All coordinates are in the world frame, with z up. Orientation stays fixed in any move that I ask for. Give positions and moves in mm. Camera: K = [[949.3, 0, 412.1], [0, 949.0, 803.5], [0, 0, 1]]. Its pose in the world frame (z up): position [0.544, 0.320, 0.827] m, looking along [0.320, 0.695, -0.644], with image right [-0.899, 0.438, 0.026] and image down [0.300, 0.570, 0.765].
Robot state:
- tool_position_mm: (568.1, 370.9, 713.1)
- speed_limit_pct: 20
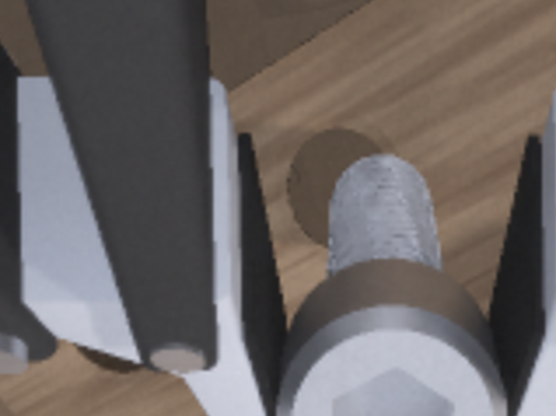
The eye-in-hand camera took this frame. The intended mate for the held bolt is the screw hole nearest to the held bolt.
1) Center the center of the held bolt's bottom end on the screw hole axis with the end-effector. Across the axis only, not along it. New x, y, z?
(573.3, 367.5, 713.1)

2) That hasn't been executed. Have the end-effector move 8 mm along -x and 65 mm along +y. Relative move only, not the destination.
(-8.0, 65.0, 0.0)
